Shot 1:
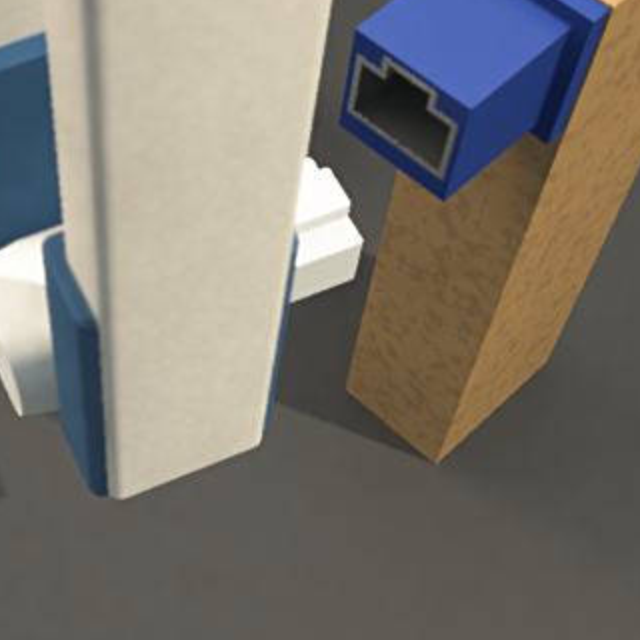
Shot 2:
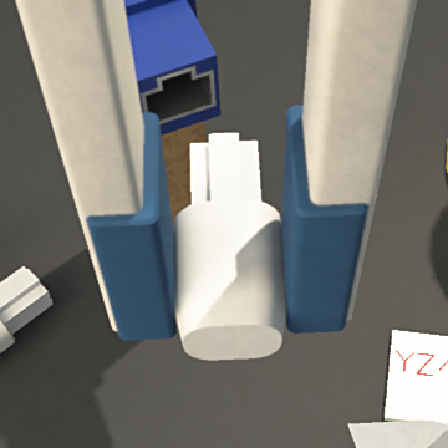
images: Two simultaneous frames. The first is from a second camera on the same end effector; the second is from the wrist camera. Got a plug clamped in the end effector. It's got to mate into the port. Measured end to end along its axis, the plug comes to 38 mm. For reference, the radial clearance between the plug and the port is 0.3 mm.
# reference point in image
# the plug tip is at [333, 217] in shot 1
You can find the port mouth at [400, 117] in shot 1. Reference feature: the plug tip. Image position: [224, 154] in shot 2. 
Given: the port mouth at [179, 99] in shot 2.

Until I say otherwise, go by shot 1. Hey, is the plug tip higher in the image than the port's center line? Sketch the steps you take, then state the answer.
Tip at [333, 217], port at [400, 117]
Gap along the axis ≈ 13.6 mm
Pushed straight in, it lands at [421, 146]
Its miss has a component of 35.1 px down in the image
Scale that way ≈ 9.34 px/mm
Offset = 35.1 / 9.34 = 3.8 mm
Final answer: No

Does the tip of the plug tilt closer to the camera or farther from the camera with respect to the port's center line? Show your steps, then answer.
If it were straight, the plug would be seen about 60° from end-on
It's seen about 69° from end-on
Its tail end leans 69 - 60 = 9° farther from the camera, so its tip points closer to the camera
Final answer: Closer

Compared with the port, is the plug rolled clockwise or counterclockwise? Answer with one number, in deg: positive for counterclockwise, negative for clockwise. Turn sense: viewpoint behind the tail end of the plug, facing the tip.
-1
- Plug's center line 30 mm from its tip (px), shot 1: [67, 316]
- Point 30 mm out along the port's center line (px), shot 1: [200, 278]
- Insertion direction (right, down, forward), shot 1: [0.74, -0.61, 0.29]
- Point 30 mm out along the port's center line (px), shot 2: [241, 222]
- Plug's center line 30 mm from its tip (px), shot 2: [230, 298]
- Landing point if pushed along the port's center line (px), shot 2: [196, 101]
